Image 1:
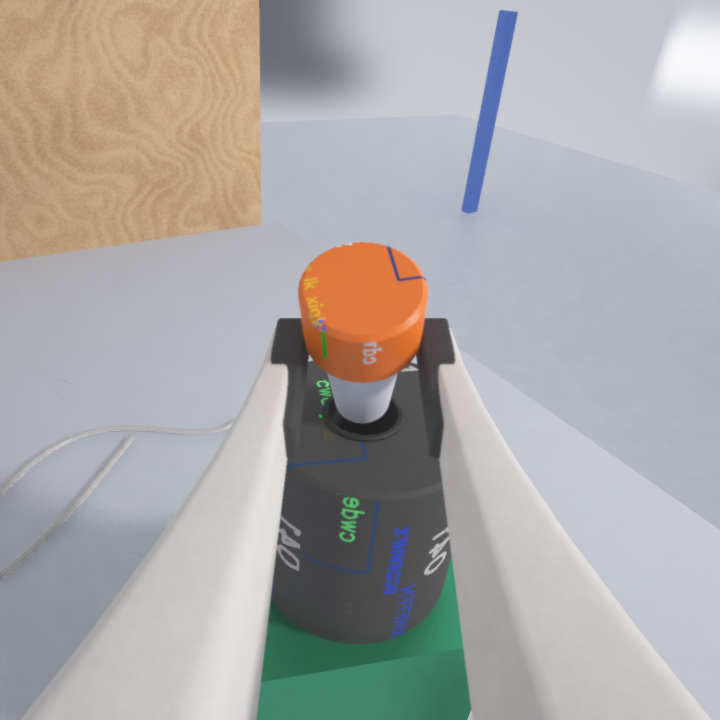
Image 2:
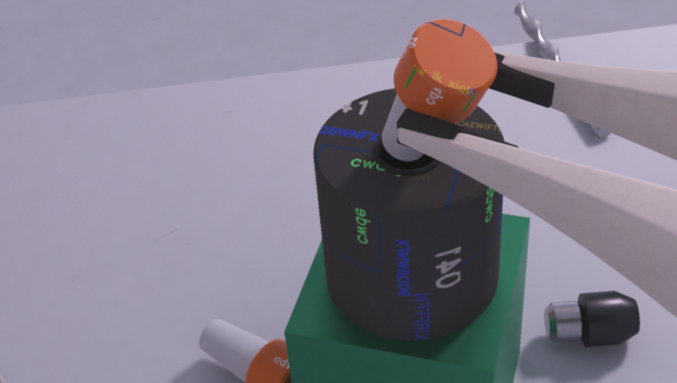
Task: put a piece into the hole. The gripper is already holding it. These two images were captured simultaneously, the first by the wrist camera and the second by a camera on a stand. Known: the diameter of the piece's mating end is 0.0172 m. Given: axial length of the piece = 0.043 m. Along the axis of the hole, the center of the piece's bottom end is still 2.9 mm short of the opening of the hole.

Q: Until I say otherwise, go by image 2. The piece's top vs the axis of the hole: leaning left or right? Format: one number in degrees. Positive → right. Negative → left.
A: +18.8

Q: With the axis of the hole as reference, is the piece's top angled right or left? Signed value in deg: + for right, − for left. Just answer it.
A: +18.8

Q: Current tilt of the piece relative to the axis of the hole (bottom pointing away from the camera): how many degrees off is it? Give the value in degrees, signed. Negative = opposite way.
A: +15.5

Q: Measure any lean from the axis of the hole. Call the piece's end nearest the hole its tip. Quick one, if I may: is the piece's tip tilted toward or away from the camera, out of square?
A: Away

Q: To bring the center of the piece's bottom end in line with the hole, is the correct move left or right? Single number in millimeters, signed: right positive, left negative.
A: +1.3

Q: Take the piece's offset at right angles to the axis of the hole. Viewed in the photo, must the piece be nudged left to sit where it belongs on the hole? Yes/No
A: No

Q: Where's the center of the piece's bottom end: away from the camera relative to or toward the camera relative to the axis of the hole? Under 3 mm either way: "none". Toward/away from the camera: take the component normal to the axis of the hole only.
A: none
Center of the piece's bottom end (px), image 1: (362,398)
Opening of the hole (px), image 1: (363,411)
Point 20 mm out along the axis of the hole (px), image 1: (371,343)
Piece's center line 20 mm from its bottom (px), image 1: (362,354)
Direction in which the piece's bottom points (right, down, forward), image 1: [0.00, 0.54, 0.84]
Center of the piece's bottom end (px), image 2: (404,141)
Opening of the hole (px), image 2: (408,148)
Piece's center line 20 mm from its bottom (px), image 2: (426,103)
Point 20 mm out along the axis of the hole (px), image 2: (407,95)
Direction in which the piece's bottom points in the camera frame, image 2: [-0.26, 0.48, 0.84]
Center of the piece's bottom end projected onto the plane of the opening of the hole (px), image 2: (404,148)
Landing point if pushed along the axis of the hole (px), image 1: (361,408)

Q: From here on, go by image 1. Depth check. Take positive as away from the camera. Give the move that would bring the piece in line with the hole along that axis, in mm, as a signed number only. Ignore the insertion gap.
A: -1.2

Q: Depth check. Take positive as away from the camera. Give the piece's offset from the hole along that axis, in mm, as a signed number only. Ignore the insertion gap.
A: +1.2

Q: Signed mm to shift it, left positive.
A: -0.6 mm

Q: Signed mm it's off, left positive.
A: 0.6 mm
